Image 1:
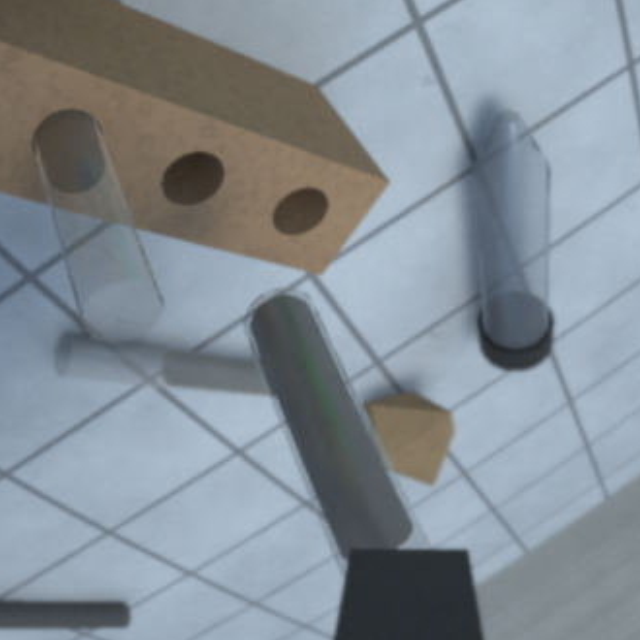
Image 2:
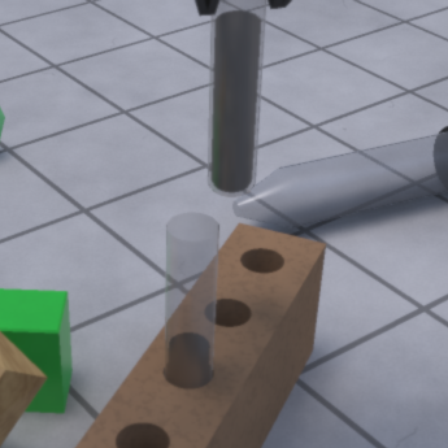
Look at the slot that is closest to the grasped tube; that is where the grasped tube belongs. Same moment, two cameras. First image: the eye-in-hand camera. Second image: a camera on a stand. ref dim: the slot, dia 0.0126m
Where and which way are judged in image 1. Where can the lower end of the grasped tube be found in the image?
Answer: (277, 312)
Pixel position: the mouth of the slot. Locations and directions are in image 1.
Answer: (193, 179)
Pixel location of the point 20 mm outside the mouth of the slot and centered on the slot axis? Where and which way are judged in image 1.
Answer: (226, 246)
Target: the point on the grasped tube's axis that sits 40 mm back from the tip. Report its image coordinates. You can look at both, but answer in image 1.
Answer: (366, 517)
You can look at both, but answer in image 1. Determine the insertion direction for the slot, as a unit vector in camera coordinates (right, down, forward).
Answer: [-0.46, -0.61, 0.65]
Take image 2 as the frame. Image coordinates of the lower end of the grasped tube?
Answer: (231, 184)
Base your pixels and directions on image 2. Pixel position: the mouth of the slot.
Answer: (227, 312)
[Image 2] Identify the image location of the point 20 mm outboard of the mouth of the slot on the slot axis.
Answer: (231, 250)
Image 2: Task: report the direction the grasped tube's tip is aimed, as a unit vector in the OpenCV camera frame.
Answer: [0.02, 0.74, 0.68]
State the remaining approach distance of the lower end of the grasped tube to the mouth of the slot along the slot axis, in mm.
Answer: 38.0 mm
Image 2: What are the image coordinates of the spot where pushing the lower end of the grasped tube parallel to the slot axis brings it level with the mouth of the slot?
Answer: (224, 306)
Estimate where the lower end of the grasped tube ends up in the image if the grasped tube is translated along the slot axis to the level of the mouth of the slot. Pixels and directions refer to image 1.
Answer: (206, 174)
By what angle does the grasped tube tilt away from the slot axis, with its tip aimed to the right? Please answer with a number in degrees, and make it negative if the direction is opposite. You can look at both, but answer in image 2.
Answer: 1
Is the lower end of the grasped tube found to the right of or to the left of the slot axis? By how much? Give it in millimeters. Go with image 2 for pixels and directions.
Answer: Left, 1.0 mm
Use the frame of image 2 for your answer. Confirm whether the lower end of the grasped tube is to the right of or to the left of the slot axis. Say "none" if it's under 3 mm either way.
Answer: none
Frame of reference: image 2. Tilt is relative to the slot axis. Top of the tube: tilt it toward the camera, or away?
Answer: Away
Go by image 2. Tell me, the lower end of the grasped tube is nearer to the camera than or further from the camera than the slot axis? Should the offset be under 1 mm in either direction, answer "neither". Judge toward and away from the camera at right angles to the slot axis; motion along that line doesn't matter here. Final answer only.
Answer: Further
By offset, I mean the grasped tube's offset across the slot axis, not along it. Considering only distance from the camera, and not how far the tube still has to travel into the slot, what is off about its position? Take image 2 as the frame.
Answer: It is too far from the camera
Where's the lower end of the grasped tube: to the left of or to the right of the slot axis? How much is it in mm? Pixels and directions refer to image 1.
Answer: Right, 2.6 mm
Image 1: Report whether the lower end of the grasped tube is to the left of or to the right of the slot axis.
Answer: Right
